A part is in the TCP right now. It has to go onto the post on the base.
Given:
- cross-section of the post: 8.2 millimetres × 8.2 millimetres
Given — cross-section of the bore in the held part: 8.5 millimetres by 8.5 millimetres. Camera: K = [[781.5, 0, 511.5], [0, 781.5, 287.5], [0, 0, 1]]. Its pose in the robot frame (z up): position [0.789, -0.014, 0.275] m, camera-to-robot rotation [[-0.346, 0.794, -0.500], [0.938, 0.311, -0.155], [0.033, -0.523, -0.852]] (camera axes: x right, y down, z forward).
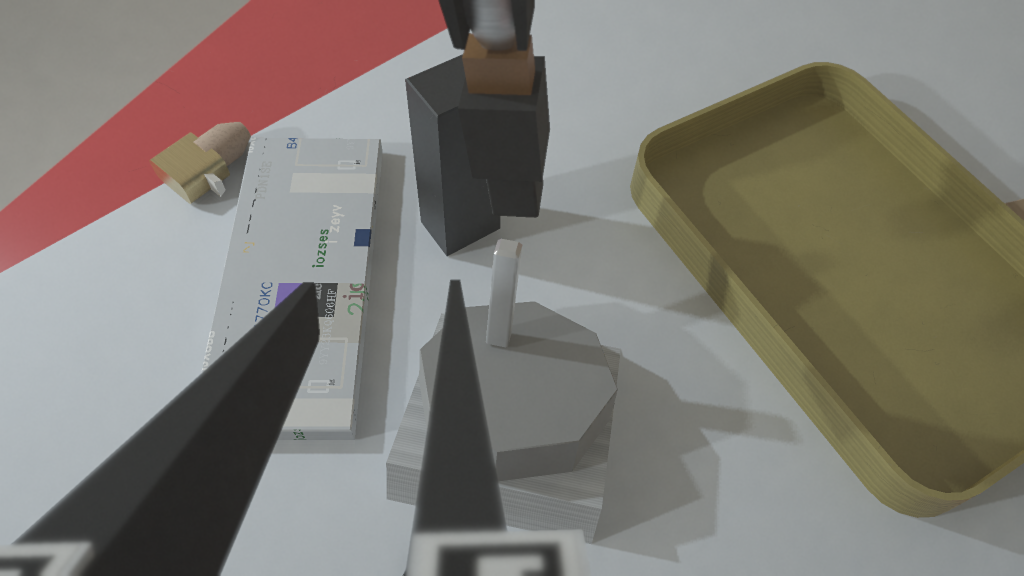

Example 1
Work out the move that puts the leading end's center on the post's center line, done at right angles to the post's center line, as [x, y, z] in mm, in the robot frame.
[1.7, -1.0, 0.4]
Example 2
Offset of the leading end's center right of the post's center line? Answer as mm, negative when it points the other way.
1.4
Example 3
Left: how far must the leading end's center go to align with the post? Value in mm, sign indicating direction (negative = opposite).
1.4
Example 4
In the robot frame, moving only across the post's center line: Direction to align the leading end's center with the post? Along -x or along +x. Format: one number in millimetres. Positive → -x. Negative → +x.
-1.7
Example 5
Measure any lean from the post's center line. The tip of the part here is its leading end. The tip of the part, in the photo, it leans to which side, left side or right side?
right
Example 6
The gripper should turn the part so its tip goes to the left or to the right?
So the tip goes to the left.
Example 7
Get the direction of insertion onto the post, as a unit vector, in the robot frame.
[0.26, 0.04, -0.96]
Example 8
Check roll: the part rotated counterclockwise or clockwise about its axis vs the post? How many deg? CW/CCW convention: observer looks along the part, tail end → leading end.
counterclockwise, 3 degrees
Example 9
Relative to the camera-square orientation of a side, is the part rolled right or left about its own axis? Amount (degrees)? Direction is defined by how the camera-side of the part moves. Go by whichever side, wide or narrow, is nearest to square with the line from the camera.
left, 14 degrees
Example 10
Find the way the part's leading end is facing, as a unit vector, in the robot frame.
[-0.04, 0.12, -0.99]
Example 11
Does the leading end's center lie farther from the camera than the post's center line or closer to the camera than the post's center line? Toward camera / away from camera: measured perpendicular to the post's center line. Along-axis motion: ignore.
farther
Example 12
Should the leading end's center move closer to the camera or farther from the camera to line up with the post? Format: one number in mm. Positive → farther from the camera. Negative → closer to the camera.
-1.5
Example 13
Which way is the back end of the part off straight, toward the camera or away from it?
Toward the camera, by 16°.
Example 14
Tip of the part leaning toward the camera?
No
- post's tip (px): x=508, y=245
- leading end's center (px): x=518, y=198
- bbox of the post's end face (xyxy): [498, 238, 518, 252]
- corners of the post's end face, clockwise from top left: x=501, y=238, x=518, y=241, x=515, y=252, x=498, y=249
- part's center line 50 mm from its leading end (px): x=501, y=76
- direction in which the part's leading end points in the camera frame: [0.09, 0.53, 0.84]
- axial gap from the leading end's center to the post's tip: 17.9 mm
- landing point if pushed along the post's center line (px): x=513, y=243
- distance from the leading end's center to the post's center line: 2.0 mm
